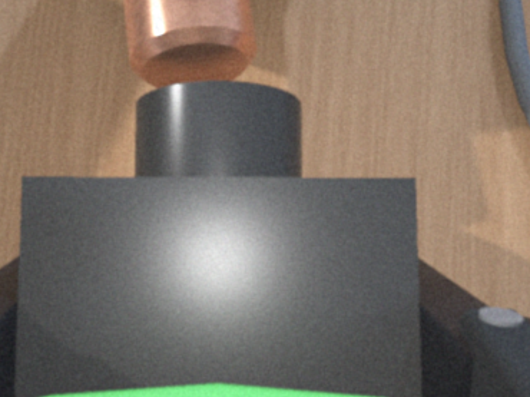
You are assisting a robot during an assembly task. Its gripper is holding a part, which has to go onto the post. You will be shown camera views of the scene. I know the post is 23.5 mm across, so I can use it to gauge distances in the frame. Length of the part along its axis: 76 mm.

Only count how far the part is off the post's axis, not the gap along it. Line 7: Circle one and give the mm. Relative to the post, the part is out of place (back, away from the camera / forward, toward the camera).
Forward, toward the camera, 2.0 mm

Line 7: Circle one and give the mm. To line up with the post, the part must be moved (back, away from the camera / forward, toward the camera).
Back, away from the camera, 2.0 mm

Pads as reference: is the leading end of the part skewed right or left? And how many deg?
0.0 degrees

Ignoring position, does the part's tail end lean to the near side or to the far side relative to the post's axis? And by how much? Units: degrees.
Far side, 5.3 degrees

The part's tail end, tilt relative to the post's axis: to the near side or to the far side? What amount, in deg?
Far side, 5.3 degrees

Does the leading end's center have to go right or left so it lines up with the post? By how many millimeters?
Left, 3.4 mm

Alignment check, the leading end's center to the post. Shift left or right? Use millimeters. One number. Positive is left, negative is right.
3.4

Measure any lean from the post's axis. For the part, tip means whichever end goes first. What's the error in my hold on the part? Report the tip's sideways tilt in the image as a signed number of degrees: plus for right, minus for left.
7.3°
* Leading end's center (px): x=218, y=106
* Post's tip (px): x=195, y=69
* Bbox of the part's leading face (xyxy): [135, 79, 301, 126]
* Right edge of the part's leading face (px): x=300, y=106
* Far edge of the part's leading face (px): x=220, y=126
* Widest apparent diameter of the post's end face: 106 px
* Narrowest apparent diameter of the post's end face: 47 px
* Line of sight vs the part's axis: 74.0 degrees
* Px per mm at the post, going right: 5.4
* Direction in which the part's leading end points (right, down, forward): [0.00, -1.00, 0.08]
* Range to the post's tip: 10.3 cm
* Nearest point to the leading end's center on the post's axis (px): x=200, y=113
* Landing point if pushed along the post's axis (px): x=212, y=62
